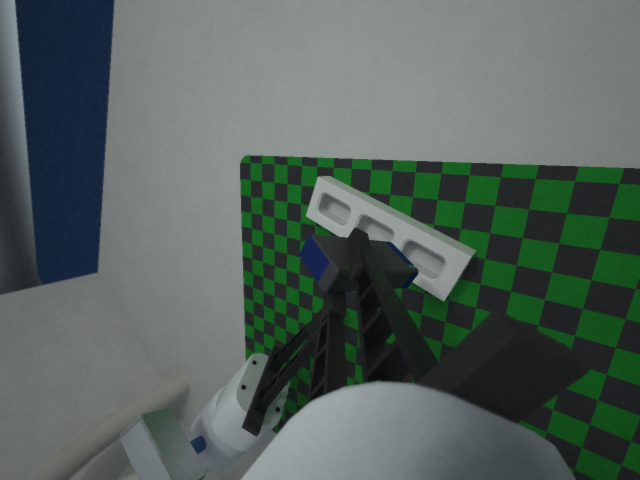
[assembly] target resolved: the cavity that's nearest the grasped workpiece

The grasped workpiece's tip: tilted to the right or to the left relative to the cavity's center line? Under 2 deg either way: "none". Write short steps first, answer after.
Tip at (398, 264)
50 mm back along its center line: (339, 262)
If it were straight, that would be at (358, 289)
The difference has a component of 22.9 px to the left
At about 1.75 px/mm, that's 22.9 / 1.75 = 13.1 mm
Its rear end leans asin(13.1 / 50) = 15° that way, so its tip points to the right
=> Right
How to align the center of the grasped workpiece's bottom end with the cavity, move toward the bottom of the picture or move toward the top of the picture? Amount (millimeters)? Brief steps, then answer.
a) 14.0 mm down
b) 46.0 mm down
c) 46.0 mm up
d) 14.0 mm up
Tip at (398, 264), cavity at (420, 260)
Gap along the axis ≈ 61.8 mm
Pushed straight in, it lands at (429, 244)
Its miss has a component of 17.1 px toward the top of the picture
Scale that way ≈ 1.22 px/mm
Offset = 17.1 / 1.22 = 14.0 mm
=> a
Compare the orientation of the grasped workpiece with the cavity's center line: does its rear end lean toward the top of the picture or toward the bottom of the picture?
Up
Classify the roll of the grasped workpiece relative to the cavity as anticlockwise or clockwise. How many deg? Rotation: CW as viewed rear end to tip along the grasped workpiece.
8 deg clockwise
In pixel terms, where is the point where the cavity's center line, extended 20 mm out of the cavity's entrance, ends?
(411, 266)
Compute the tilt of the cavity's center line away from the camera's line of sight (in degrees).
24
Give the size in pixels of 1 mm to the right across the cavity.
1.3
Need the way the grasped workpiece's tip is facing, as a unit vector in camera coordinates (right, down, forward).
[0.77, 0.07, 0.63]
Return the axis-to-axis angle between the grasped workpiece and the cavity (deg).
20
